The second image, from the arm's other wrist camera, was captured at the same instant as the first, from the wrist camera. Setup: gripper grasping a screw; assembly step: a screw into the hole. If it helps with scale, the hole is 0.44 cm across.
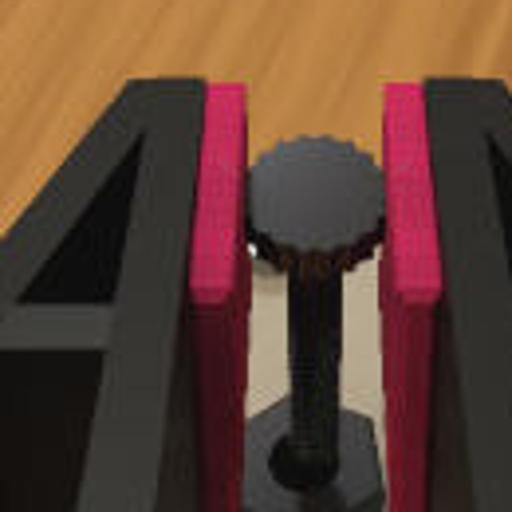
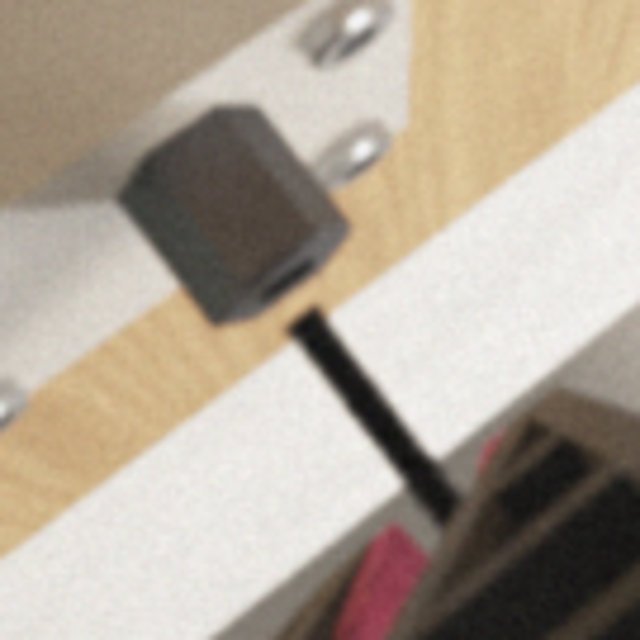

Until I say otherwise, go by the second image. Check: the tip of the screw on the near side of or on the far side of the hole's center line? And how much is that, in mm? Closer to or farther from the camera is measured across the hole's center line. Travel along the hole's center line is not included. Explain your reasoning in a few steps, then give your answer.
The second image: tip at (300, 316), hole at (287, 281)
The first image: tip at (314, 444), hole at (304, 461)
Let g be the gap along the axis, d the offset away from the second image's camera, and s the offset to the right in the second image
s ≈ -0.6 mm
In the second image it looks 2.2 mm out along the axis: 0.98 g + 0.22 d = 2.2
In the first image it looks 1.0 mm out along the axis: 0.49 g + 0.84 d + 0.26 s = 1.0
Solving: g = 2.2 mm, d = 0.1 mm
=> 0.1 mm to the far side
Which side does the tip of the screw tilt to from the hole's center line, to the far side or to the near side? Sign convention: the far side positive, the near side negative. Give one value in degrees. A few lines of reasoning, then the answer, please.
If it were straight, the screw would be seen about 79° from end-on
It's seen about 78° from end-on
Its tail end leans 79 - 78 = 1° to the near side, so its tip points to the far side
=> 1
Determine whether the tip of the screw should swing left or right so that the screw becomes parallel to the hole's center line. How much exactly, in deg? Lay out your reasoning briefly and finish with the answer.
Tip at (300, 316)
10 mm back along its center line: (401, 448)
If it were straight, that would be at (401, 448)
The difference has a component of 0.3 px left
At about 17.25 px/mm, that's 0.3 / 17.25 = 0.0 mm
Its tail end leans asin(0.0 / 10) = 0° that way
=> 0°
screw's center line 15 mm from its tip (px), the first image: (315, 301)
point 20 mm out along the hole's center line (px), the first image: (302, 267)
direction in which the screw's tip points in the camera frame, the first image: [0.00, 0.65, 0.76]
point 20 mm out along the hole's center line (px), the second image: (490, 546)
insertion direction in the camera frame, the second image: [-0.63, -0.76, 0.17]
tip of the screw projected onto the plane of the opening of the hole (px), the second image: (278, 287)
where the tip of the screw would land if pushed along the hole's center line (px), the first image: (314, 462)
